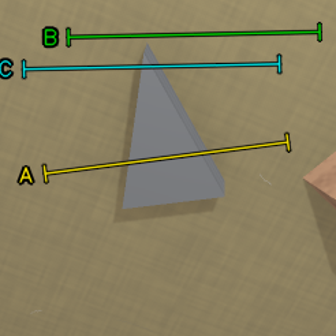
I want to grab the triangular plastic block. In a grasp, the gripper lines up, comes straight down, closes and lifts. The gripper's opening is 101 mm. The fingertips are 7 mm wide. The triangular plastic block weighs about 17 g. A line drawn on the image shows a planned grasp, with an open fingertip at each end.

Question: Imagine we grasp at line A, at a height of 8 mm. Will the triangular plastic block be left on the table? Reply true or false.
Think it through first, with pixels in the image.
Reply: Open fingertips: (45, 173) and (287, 142)
Way in: clear.
The fingers overlap it by 5 mm from their tips.
Width at the pads: 32 mm
Once gripped, the pads press on it about 20° from head-on.
Weight: about 17 g
Center of mass: (165, 148), 3 mm horizontally from the middle of where it's gripped
The pads can hold that.
Answer: false
